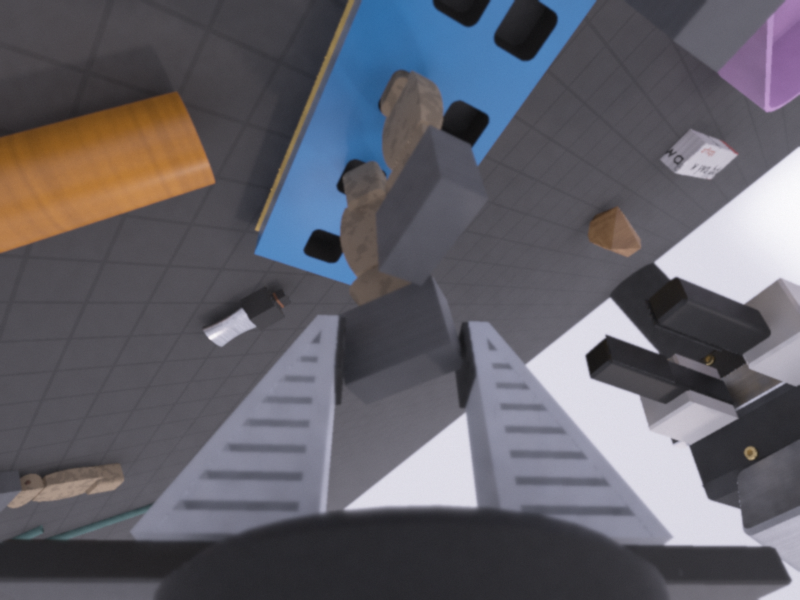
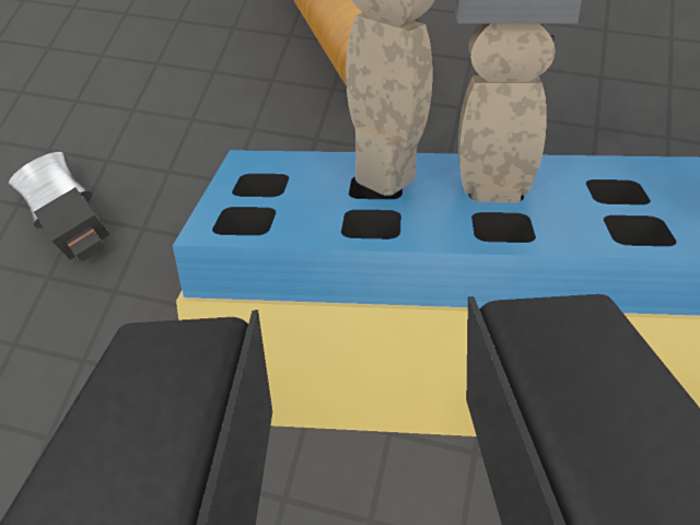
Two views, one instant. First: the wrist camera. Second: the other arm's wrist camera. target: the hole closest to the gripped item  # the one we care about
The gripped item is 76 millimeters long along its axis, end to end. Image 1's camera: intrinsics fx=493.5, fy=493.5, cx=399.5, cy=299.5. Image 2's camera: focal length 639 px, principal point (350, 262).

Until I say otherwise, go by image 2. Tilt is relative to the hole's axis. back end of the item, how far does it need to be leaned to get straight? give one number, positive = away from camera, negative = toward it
+5.7°
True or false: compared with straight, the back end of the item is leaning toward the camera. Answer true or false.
true
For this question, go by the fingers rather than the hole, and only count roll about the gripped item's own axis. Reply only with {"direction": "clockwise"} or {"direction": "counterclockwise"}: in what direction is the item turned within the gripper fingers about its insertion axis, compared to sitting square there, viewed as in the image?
{"direction": "counterclockwise"}
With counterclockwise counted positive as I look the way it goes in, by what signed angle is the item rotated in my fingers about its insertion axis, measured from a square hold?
29.2°
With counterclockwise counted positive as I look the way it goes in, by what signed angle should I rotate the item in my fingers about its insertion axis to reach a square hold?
-29.2°
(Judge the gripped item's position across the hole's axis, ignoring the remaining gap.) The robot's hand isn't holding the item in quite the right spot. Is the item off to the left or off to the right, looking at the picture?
It's off to the right.
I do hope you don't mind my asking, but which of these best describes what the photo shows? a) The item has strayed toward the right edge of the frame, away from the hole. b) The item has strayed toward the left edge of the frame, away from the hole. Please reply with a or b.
a
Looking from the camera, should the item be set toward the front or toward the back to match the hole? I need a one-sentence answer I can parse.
It should be set toward the back.
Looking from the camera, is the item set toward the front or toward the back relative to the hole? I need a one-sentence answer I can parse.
It is set toward the front.
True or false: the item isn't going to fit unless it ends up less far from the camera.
False
